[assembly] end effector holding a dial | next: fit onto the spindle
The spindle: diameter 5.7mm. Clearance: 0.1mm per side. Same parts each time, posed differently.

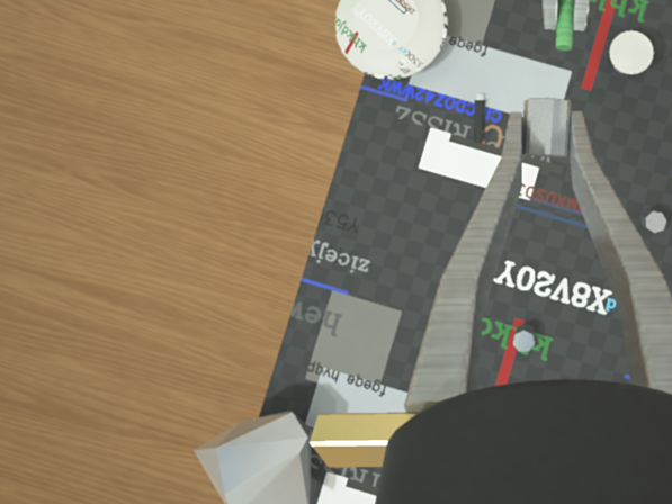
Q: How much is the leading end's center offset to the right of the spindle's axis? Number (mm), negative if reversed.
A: -4.6
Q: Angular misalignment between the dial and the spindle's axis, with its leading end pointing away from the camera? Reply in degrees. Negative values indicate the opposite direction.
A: -4
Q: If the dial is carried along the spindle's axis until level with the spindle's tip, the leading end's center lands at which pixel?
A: (550, 55)
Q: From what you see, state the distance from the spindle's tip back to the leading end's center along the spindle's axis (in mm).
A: 17.6

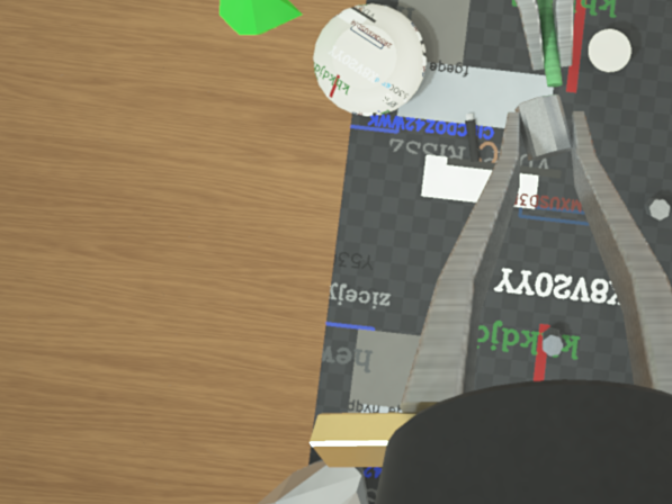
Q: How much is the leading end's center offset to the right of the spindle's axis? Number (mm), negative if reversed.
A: -7.0
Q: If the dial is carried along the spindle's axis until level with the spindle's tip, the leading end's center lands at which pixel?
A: (535, 87)
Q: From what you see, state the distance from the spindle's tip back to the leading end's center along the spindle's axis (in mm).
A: 5.7
